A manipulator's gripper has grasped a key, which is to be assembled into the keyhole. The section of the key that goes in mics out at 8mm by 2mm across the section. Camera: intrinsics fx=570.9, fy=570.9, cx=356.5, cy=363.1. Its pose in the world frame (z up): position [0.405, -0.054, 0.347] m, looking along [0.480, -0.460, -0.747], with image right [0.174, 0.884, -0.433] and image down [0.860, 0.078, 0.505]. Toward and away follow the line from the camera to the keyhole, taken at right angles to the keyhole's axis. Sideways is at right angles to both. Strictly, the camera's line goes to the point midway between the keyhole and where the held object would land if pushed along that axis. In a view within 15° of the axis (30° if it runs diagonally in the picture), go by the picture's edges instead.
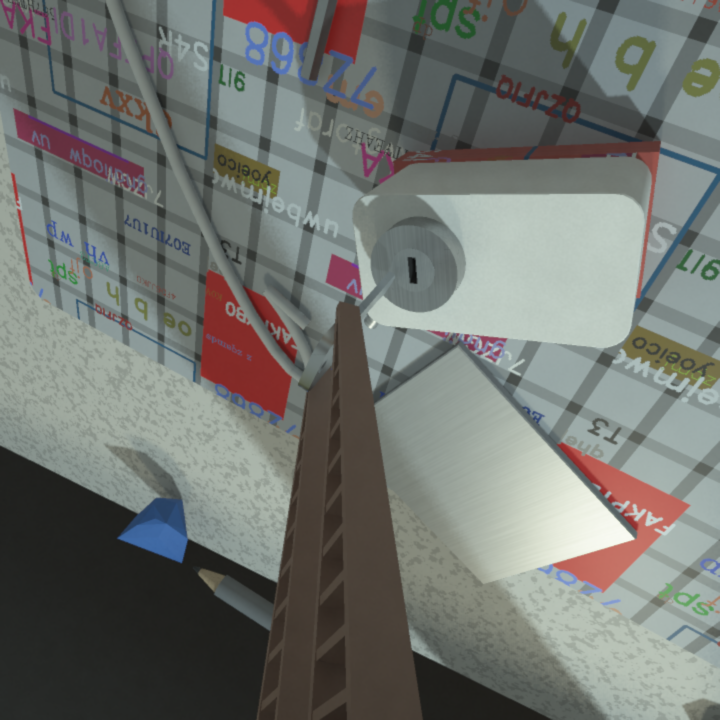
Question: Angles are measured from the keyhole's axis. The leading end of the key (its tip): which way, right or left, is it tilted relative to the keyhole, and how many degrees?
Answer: Left, 2°
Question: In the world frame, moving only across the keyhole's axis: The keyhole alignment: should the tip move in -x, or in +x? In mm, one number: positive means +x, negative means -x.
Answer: -1.5
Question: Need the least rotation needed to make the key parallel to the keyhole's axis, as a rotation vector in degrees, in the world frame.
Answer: [1, -2, 0]
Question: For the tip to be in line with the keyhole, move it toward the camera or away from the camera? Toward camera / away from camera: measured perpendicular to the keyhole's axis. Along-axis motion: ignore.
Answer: toward
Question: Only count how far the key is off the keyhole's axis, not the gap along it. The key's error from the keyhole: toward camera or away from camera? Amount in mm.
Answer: Away from camera, 5.7 mm.
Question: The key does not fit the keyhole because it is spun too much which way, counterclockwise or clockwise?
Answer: clockwise
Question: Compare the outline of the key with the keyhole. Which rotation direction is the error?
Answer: Clockwise
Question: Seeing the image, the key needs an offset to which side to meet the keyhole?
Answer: The right
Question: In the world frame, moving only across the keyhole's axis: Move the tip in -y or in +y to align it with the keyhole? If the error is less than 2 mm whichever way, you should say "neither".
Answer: +y
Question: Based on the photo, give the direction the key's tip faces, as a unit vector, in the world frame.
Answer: [-0.04, -0.01, -1.00]
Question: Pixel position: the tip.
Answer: [390, 278]
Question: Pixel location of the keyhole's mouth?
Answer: [412, 270]
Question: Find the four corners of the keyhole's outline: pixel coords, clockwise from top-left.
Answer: [407, 256], [415, 257], [417, 283], [409, 283]
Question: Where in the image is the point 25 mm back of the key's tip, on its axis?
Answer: [356, 317]
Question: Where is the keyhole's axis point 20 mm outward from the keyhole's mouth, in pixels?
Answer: [386, 298]
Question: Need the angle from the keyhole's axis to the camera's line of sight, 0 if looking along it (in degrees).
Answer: 31
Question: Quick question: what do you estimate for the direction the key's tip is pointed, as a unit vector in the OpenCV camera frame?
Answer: [0.41, -0.54, 0.73]
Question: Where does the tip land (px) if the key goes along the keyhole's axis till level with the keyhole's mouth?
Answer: [394, 274]
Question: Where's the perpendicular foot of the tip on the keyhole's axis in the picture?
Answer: [409, 274]
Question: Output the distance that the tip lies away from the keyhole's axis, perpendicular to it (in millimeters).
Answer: 6.5
